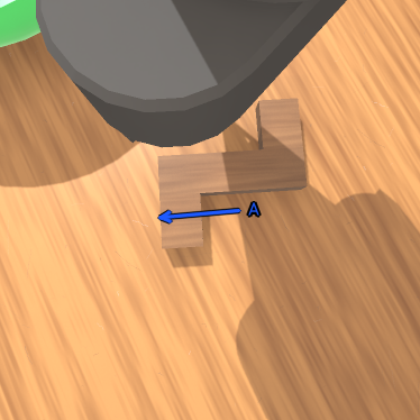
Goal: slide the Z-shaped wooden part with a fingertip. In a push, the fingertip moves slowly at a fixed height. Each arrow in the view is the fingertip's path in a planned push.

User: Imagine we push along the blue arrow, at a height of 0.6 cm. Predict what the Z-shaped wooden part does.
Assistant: It slides, and turns clockwise by about 20° (seen from above).
